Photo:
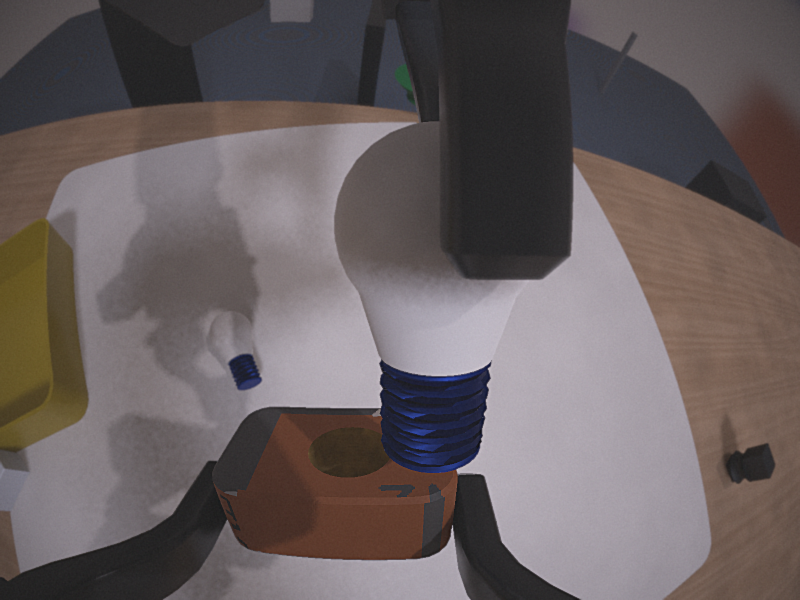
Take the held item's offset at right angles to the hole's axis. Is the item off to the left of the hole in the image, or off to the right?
It's off to the right.

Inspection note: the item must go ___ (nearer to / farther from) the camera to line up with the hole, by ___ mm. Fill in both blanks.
Farther from, 12.3 mm

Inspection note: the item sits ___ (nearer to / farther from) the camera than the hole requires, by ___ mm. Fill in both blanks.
Nearer to, 12.3 mm
